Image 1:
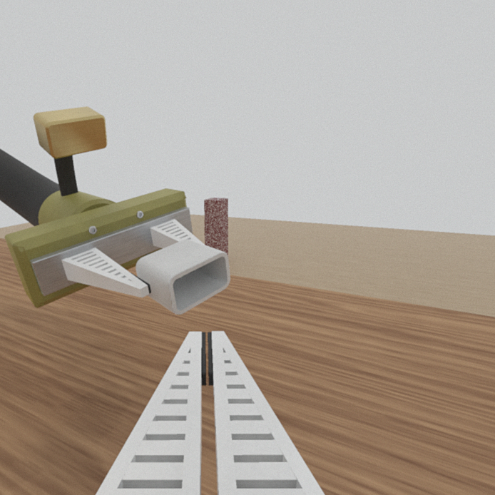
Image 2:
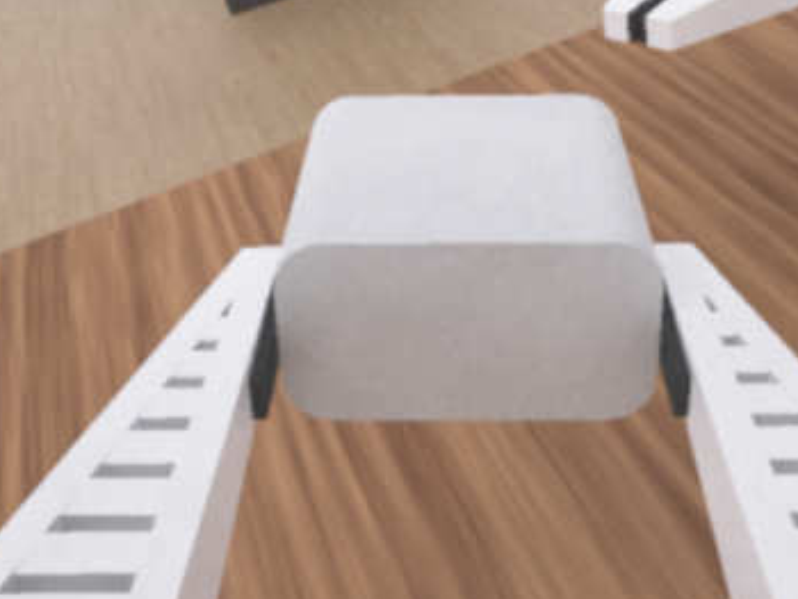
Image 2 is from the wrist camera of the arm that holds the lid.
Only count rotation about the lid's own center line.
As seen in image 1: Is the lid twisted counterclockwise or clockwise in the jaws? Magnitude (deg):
0°
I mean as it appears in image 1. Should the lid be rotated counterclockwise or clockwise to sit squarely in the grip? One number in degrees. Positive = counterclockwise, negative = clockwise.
0
